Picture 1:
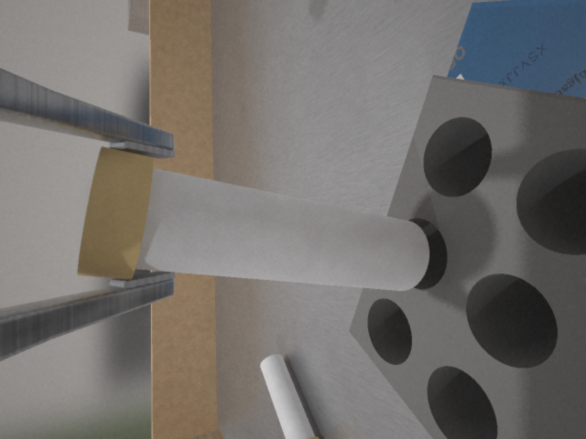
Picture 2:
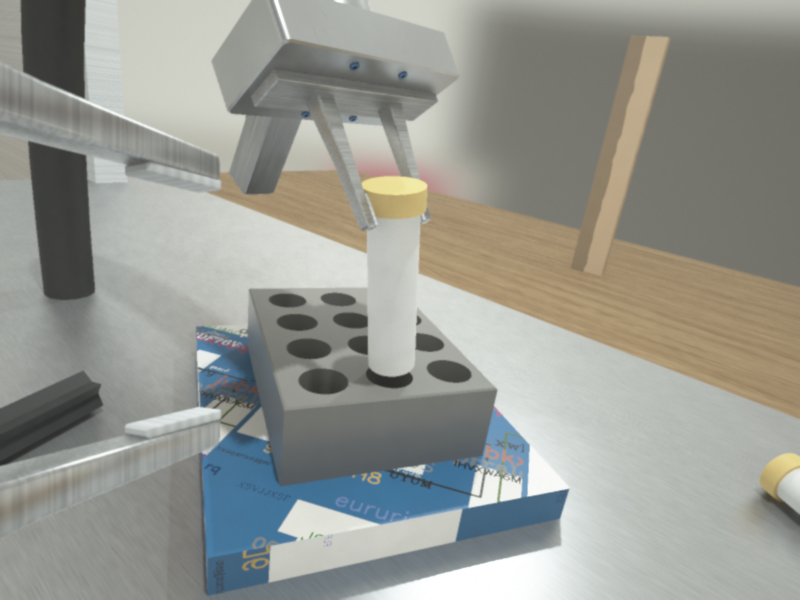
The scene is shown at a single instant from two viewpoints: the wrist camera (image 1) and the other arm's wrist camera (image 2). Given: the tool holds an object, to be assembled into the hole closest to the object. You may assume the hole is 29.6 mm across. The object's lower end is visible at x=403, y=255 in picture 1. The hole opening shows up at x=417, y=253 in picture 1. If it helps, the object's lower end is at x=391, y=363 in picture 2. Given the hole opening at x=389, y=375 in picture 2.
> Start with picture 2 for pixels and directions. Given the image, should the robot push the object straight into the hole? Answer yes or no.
No. Swing the object's tail end 5.8° right and 7.1° farther from the camera, pivoting on its leading end. Then push it straight in.
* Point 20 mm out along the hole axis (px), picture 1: x=380, y=256
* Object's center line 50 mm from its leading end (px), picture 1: x=295, y=239
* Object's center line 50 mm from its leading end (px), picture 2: x=392, y=291
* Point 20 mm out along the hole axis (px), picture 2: x=393, y=346
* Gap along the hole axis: 8.2 mm
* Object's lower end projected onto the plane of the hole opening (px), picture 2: x=389, y=375
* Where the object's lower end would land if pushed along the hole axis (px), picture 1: x=417, y=254
